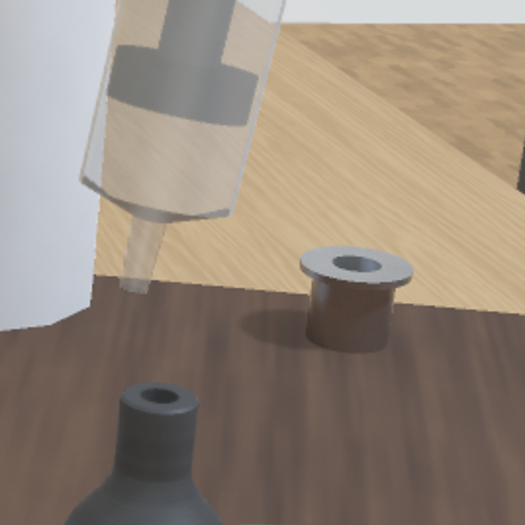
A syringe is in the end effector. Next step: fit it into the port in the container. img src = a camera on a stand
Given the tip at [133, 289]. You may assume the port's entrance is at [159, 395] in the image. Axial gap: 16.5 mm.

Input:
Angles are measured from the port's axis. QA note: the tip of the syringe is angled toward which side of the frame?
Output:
Left

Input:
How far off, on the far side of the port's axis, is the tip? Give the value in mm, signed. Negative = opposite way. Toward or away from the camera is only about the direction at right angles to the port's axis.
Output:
-5.0

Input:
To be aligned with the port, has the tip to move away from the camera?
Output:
yes

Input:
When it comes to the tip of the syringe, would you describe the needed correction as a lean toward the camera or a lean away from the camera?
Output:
Away

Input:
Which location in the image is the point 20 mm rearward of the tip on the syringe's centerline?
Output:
[169, 137]

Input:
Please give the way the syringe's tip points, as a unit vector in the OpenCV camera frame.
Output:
[-0.20, 0.93, 0.30]

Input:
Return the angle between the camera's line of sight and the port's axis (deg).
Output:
68°

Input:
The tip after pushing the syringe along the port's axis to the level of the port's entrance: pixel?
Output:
[122, 406]
